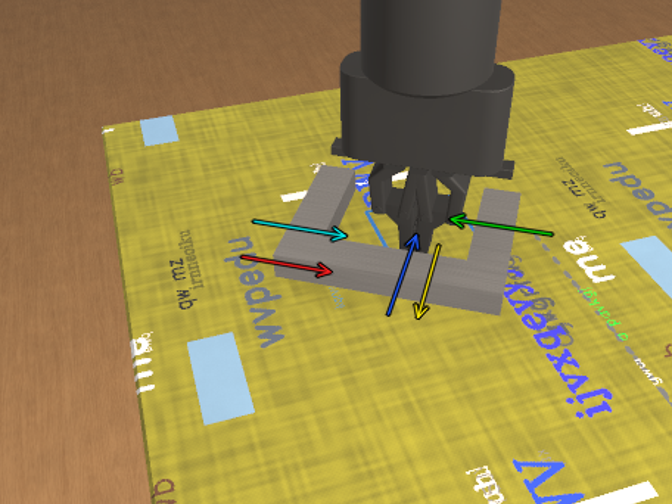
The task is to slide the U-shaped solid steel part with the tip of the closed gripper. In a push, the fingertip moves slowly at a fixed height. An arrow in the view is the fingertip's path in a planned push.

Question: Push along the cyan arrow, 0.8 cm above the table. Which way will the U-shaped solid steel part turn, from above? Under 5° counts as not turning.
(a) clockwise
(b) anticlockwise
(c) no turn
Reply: c
